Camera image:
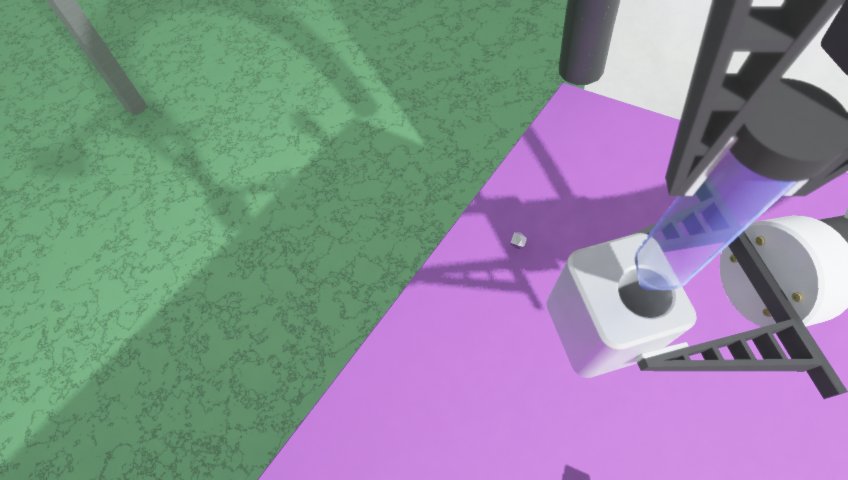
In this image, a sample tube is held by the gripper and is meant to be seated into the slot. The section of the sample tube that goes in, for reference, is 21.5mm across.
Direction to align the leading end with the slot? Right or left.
Right
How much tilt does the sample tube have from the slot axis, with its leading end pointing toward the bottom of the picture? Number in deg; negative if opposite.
0
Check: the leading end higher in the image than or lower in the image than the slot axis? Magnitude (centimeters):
0.02 cm lower
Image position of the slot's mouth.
(646, 291)
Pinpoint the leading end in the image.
(645, 283)
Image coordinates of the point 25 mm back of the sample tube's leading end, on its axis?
(669, 257)
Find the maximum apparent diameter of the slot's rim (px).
58
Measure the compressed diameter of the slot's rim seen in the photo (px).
47
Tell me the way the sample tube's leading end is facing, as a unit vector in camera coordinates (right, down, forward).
[0.02, 0.46, 0.89]
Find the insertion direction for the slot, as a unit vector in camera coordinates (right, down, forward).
[0.02, 0.46, 0.89]
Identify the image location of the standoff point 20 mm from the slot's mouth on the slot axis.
(663, 272)
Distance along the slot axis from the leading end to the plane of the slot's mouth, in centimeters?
0.97 cm
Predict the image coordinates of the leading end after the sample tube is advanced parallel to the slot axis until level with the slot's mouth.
(637, 291)
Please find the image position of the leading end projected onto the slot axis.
(654, 282)
